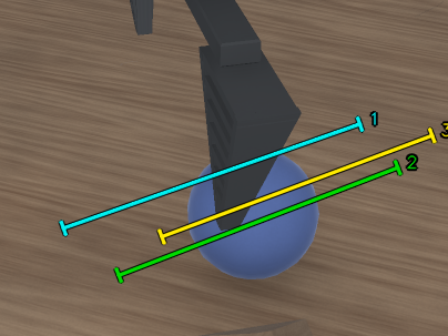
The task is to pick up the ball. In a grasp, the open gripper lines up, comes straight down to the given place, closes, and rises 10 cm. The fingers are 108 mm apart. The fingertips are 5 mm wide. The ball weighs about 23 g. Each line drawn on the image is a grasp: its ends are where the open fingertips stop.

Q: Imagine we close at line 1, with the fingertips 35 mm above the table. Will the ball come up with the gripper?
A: No
